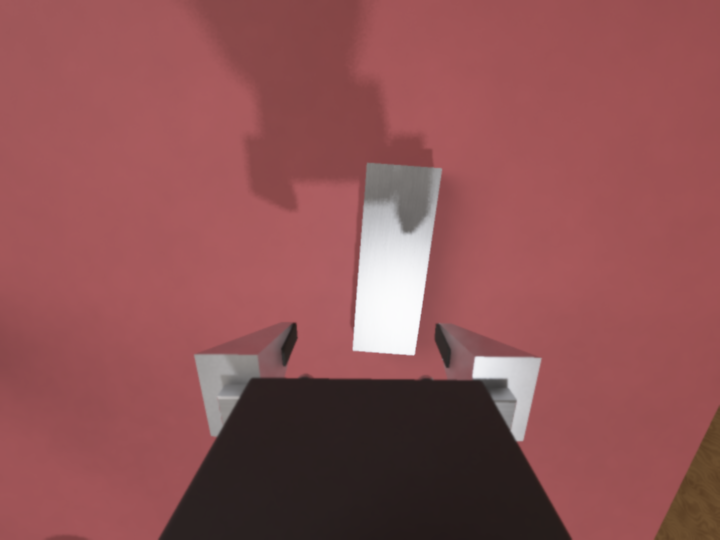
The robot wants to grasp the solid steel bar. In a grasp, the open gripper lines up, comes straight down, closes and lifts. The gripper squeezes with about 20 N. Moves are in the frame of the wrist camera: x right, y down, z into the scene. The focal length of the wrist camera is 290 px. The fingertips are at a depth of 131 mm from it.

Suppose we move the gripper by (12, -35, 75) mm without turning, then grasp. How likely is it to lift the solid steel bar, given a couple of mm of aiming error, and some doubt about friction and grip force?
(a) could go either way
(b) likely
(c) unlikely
a
